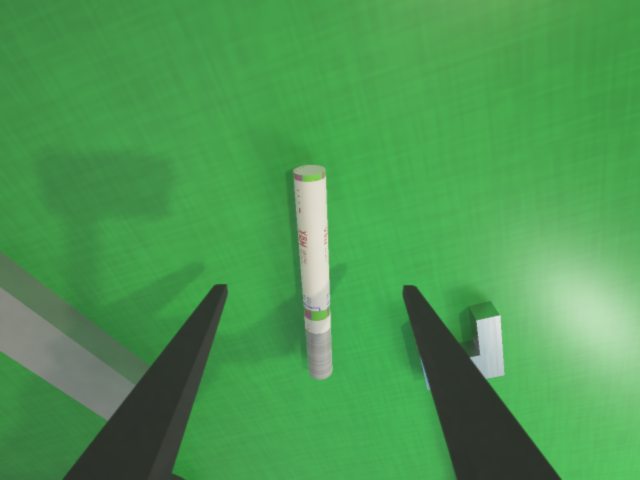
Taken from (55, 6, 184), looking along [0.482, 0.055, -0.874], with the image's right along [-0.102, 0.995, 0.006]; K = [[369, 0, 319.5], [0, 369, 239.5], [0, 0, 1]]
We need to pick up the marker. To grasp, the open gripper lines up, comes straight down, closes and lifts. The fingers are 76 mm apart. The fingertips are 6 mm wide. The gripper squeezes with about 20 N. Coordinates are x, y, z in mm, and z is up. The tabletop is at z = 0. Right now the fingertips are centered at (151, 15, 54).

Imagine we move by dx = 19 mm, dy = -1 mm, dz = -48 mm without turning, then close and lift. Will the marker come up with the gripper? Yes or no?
Yes
